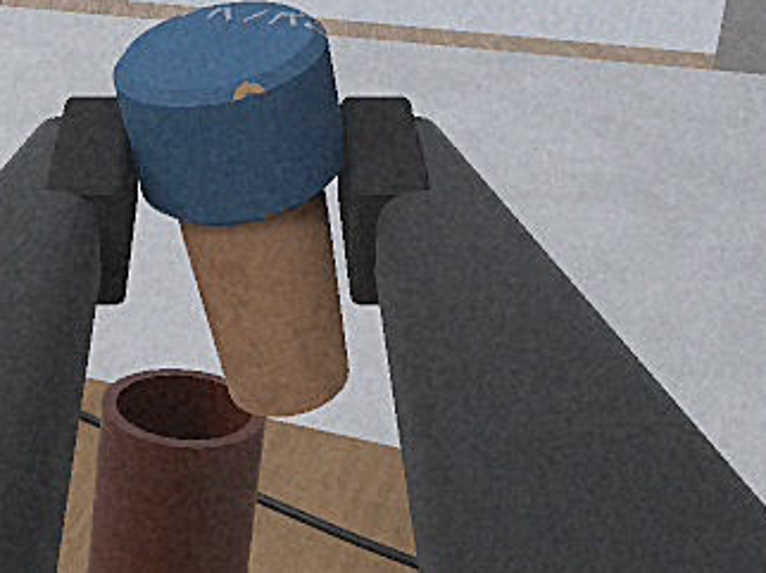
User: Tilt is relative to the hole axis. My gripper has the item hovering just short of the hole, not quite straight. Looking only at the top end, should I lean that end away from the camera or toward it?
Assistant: Away from the camera.
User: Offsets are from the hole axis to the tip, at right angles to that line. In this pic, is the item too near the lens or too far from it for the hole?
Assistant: Too near
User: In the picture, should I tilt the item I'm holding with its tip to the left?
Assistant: Yes
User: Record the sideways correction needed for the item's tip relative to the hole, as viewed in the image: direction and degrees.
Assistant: Left, 16°
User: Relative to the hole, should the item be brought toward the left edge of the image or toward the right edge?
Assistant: It should be brought toward the left edge.
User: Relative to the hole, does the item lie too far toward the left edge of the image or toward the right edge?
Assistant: It lies too far toward the right edge.
